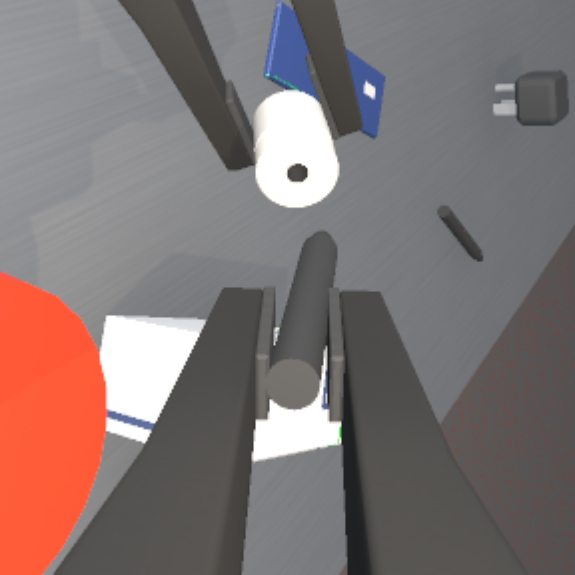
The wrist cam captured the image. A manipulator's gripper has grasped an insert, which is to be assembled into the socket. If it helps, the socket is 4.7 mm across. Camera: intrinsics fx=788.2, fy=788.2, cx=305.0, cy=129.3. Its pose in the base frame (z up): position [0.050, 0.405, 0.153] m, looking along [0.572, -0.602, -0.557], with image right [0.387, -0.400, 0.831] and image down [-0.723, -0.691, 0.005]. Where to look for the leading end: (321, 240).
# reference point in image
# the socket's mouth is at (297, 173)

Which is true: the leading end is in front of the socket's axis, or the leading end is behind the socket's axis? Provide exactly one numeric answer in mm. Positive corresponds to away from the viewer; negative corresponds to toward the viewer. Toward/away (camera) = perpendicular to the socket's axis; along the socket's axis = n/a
4.3
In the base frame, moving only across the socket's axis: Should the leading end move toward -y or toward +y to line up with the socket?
+y
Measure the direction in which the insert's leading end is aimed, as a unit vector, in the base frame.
[0.72, -0.51, -0.48]
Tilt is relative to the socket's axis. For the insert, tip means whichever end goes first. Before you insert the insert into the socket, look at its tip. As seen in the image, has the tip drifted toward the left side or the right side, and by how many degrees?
The right side, 7.1 degrees
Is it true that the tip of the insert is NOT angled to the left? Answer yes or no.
yes
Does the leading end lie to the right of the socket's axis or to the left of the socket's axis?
Right
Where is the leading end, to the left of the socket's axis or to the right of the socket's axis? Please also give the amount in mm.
Right, 2.5 mm
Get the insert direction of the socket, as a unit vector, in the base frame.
[0.80, -0.19, -0.57]
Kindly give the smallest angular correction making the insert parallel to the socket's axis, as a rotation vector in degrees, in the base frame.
[12, 2, 16]
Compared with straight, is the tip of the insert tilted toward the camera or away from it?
The tip is tilted 18.5° away from the camera.
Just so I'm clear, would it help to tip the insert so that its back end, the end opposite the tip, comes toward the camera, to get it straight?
No
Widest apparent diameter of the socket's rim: 22 px
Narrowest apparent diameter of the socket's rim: 19 px
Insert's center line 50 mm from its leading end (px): (297, 361)
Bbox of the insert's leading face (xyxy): [311, 230, 332, 250]
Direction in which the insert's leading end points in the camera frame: [0.08, -0.17, 0.98]
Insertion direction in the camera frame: [-0.09, -0.45, 0.89]
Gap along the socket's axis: 19.1 mm
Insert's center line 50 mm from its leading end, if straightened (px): (361, 456)
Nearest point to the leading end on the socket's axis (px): (305, 224)
